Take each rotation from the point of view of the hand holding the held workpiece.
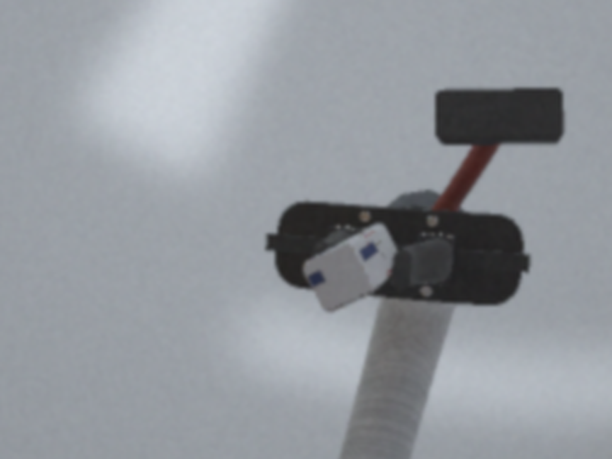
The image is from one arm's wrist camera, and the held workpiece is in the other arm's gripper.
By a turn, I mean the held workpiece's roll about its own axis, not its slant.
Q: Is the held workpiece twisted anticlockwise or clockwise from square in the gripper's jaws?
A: clockwise
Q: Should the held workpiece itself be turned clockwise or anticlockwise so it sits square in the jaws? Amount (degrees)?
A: anticlockwise, 31.2°
